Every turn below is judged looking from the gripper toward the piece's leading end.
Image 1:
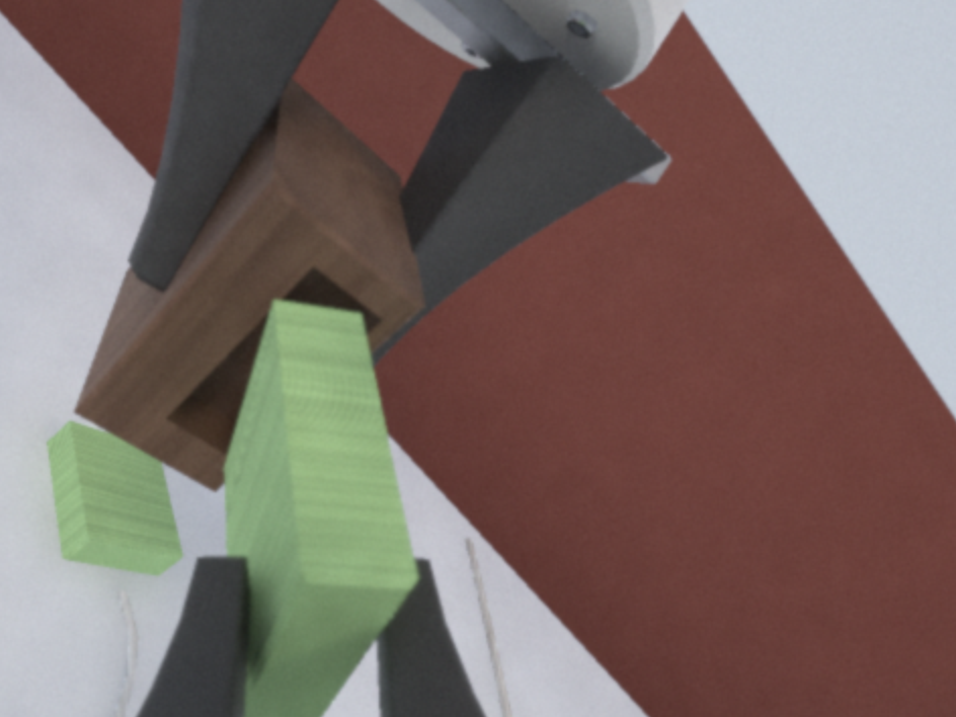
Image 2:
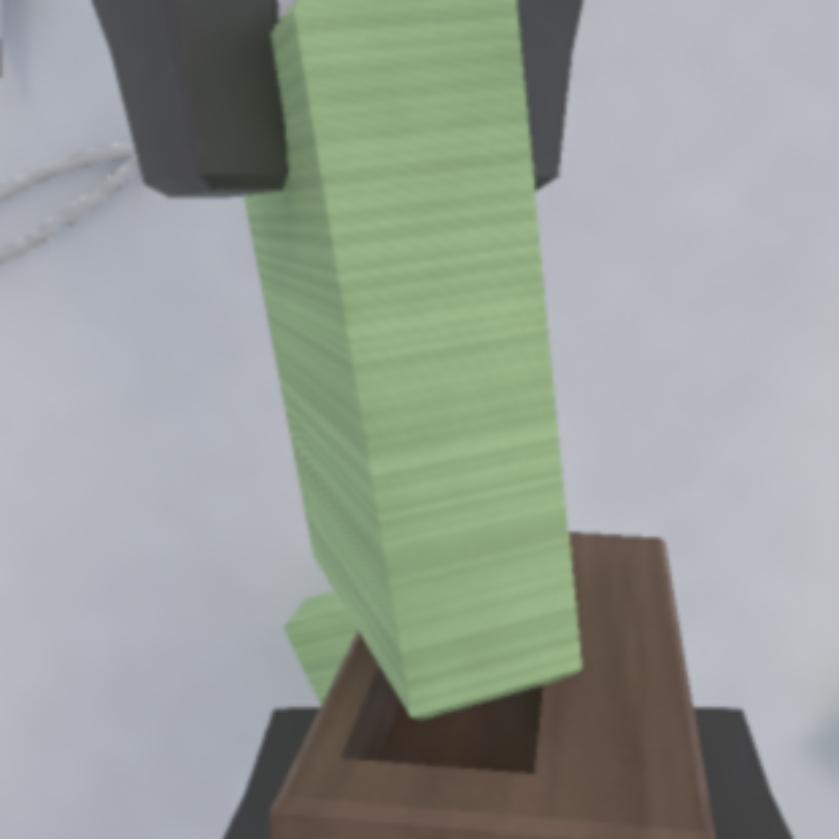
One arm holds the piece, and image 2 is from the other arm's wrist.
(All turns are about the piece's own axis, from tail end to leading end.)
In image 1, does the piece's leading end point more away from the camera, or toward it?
away
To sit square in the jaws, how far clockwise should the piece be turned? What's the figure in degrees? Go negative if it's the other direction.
-15
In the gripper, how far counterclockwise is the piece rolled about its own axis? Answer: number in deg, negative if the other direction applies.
-15
